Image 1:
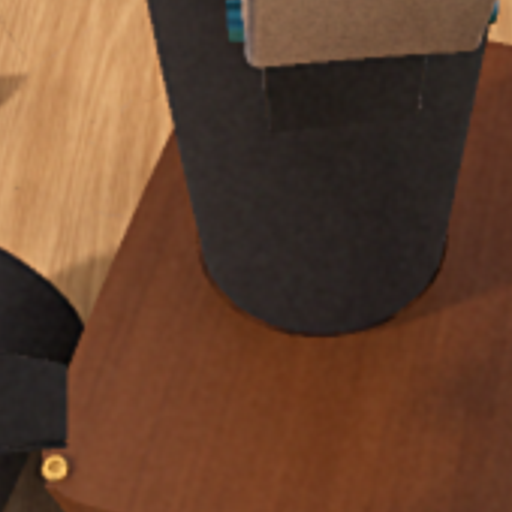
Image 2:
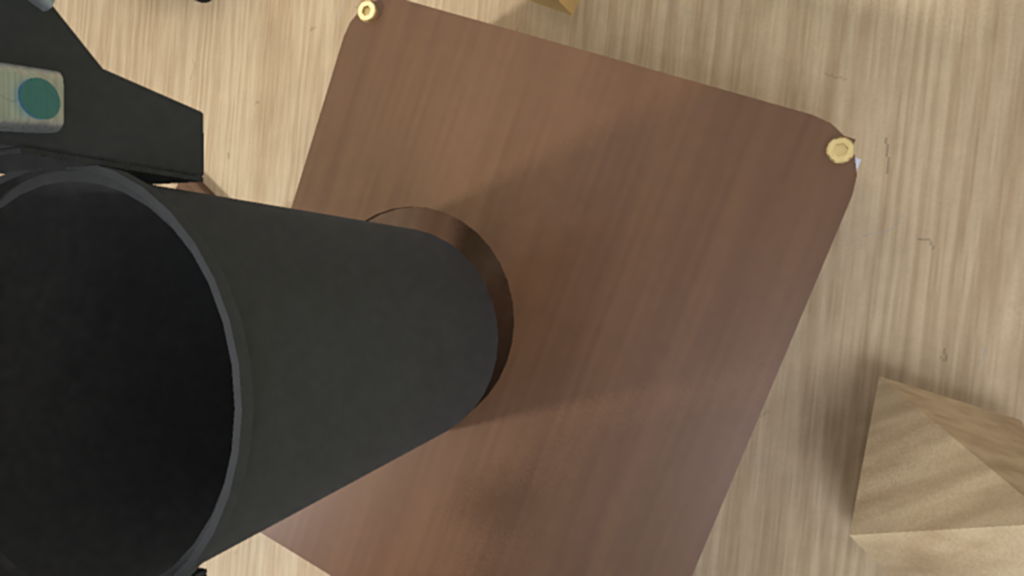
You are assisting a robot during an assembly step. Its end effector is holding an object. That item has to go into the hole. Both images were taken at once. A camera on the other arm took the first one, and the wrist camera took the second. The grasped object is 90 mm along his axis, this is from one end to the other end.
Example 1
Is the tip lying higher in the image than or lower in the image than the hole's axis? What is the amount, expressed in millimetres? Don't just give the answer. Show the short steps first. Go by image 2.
Tip at (398, 335), hole at (409, 318)
Gap along the axis ≈ 5.4 mm
Pushed straight in, it lands at (408, 333)
Its miss has a component of 15.0 px toward the bottom of the picture
Scale that way ≈ 3.91 px/mm
Offset = 15.0 / 3.91 = 3.8 mm
Answer: 3.8 mm lower
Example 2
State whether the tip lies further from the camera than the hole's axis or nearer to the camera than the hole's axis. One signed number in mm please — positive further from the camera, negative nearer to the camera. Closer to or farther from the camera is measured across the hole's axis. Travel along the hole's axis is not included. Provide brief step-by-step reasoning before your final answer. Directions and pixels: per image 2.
Image 2: tip at (398, 335), hole at (409, 318)
Image 1: tip at (323, 228), hole at (322, 229)
Let g be the gap along the axis, d the offset away from image 2's camera, and s the offset downward in image 2
s ≈ 3.8 mm
In image 2 it looks 3.2 mm out along the axis: 0.48 g + 0.88 d - 0.02 s = 3.2
In image 1 it looks 0.2 mm out along the axis: 0.61 g - 0.2 d - 0.77 s = 0.2
Solving: g = 5.4 mm, d = 0.8 mm
Answer: 0.8
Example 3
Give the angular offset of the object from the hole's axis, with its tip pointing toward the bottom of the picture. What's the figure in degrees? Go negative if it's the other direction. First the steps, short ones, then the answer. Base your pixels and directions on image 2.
Tip at (398, 335)
50 mm back along its center line: (263, 357)
If it were straight, that would be at (263, 357)
The difference has a component of 0.0 px toward the bottom of the picture
At about 5.47 px/mm, that's 0.0 / 5.47 = 0.0 mm
Its tail end leans asin(0.0 / 50) = 0° that way
Answer: 0
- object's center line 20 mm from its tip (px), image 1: (322, 168)
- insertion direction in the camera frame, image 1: [-0.09, 0.44, 0.89]
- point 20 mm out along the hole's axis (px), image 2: (367, 323)
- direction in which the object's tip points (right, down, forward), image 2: [0.35, -0.02, 0.94]
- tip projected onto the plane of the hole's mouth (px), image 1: (323, 243)
